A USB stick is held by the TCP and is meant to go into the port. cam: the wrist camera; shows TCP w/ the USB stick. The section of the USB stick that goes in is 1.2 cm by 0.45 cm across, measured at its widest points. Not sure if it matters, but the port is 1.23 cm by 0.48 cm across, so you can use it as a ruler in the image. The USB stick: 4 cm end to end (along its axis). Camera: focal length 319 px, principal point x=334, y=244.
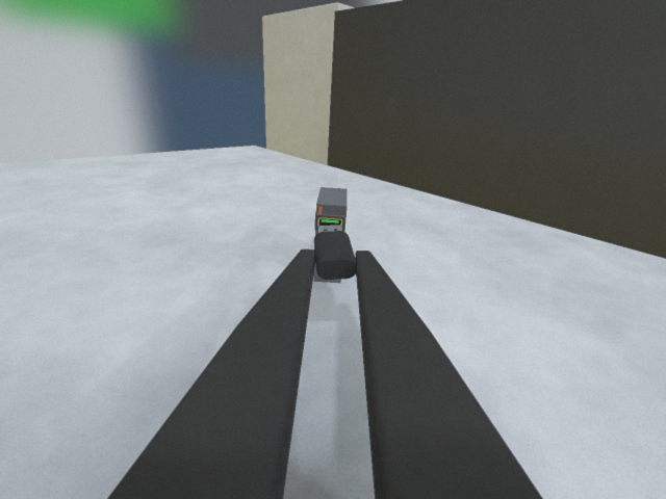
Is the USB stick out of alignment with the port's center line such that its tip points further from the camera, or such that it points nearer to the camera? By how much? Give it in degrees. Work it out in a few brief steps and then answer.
If it were straight, the USB stick would be seen about 23° from end-on
It's seen about 27° from end-on
Its back end leans 27 - 23 = 4° further from the camera, so its tip points nearer to the camera
So: nearer, 4°
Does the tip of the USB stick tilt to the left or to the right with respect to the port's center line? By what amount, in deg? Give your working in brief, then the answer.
Tip at x=329, y=228
30 mm back along its center line: x=334, y=257
If it were straight, that would be at x=326, y=254
The difference has a component of 8.6 px to the right
At about 2.19 px/mm, that's 8.6 / 2.19 = 3.9 mm
Its back end leans asin(3.9 / 30) = 7° that way, so its tip points to the left
So: left, 7°
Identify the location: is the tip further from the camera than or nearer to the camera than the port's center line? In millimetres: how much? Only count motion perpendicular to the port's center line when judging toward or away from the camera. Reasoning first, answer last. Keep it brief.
Tip at x=329, y=228, port at x=330, y=223
Gap along the axis ≈ 8.0 mm
Pushed straight in, it lands at x=330, y=223
Its miss has a component of 0.1 px further from the camera
Scale that way ≈ 1.65 px/mm
Offset = 0.1 / 1.65 = 0.1 mm
So: further, 0.1 mm
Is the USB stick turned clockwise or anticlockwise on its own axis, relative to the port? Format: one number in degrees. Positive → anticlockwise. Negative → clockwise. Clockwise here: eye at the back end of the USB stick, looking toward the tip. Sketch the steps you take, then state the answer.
Across its tip, its midline runs from x=318, y=229 to x=340, y=228
Matched to the port, that would run from x=318, y=228 to x=340, y=229
So it's rolled about 2° anticlockwise
So: 2
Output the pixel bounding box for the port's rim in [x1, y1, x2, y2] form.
[319, 218, 341, 228]
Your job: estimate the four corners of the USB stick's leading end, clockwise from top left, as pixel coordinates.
x=318, y=225, x=340, y=224, x=340, y=232, x=318, y=232
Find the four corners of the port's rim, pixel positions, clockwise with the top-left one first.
x=319, y=218, x=341, y=220, x=340, y=228, x=319, y=226
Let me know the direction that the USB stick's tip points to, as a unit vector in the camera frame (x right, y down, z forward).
[-0.09, -0.49, 0.87]
